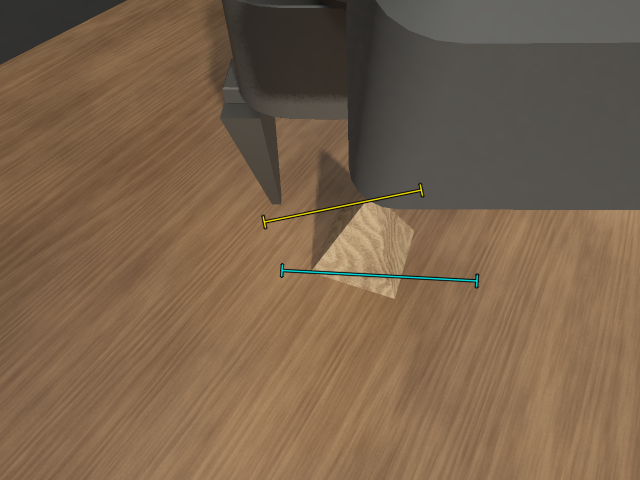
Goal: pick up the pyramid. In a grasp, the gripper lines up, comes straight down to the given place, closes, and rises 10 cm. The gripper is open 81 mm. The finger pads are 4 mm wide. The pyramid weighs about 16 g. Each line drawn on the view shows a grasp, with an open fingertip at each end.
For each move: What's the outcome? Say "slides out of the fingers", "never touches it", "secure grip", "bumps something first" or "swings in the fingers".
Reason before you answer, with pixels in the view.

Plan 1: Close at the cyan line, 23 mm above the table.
Open fingertips: (282, 270) and (476, 280)
Way in: clear.
Between the pads: nothing. They close 14 mm to the side of it.
Answer: never touches it
